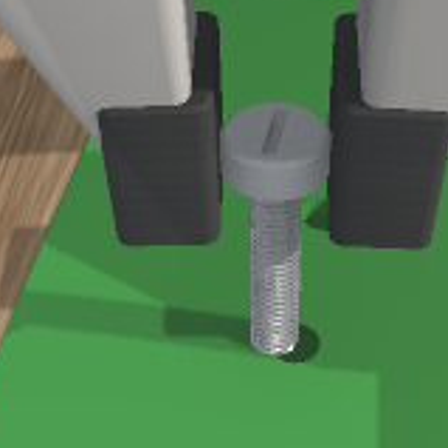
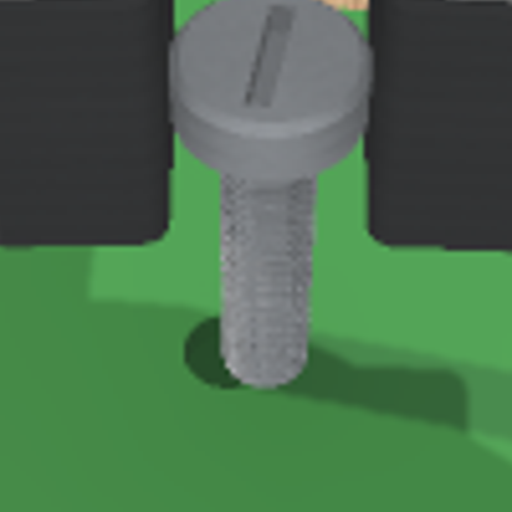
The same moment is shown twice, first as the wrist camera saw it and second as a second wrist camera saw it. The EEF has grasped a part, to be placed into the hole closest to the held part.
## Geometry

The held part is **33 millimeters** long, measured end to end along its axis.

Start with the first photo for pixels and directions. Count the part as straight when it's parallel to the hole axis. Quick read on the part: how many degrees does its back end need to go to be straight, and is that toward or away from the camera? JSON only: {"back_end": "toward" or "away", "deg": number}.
{"back_end": "toward", "deg": 2}
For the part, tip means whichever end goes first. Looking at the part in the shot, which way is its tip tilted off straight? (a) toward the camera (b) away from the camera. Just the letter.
a
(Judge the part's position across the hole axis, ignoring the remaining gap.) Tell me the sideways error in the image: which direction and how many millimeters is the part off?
Left, 2.5 mm
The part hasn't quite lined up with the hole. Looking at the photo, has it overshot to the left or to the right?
It has overshot to the left.
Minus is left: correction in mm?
2.5 mm
